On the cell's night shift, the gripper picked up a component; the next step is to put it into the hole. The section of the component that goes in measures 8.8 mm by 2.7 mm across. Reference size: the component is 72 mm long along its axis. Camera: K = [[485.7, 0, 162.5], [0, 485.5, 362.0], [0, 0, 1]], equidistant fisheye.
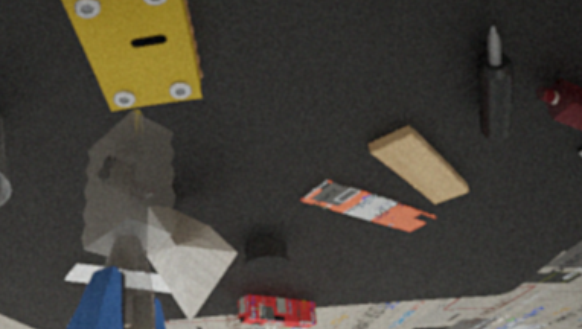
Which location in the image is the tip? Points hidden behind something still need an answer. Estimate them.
(130, 117)
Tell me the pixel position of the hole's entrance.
(148, 41)
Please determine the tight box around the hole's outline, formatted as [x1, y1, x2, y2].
[130, 34, 167, 48]
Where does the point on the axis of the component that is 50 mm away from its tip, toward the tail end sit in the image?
(126, 302)
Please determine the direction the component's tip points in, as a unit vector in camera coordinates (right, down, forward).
[-0.01, -0.97, 0.24]
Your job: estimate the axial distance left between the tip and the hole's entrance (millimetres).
21 mm
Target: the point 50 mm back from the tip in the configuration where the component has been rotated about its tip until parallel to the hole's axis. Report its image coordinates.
(126, 302)
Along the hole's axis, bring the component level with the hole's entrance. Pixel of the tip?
(132, 64)
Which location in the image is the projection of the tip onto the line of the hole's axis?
(148, 93)
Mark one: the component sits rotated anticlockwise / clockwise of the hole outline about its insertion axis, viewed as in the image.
anticlockwise
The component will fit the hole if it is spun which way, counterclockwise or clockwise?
clockwise
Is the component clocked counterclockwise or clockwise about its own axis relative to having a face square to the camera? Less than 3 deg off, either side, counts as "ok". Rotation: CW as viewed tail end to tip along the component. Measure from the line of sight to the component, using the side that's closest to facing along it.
Clockwise
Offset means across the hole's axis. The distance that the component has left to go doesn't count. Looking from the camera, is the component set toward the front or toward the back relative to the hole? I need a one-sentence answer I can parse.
It is set toward the back.
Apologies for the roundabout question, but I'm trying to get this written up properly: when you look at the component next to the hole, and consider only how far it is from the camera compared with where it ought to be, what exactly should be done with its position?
Move it closer to the camera
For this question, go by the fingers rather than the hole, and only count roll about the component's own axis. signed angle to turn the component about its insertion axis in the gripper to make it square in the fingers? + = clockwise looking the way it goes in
+26°
